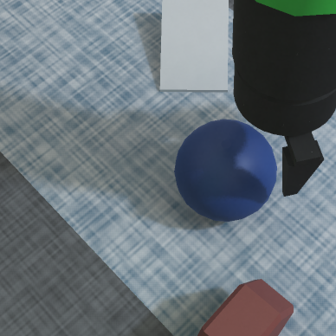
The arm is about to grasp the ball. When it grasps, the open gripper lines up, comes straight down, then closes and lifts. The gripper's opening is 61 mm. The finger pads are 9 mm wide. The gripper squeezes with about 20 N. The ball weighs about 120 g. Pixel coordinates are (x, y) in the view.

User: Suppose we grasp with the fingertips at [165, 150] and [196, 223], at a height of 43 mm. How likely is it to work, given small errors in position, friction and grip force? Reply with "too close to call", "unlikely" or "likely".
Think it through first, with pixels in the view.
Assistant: Way in: clear.
The fingers overlap it by 12 mm from their tips.
They meet a corner or a slope.
That's too steep for friction to hold.
Answer: unlikely
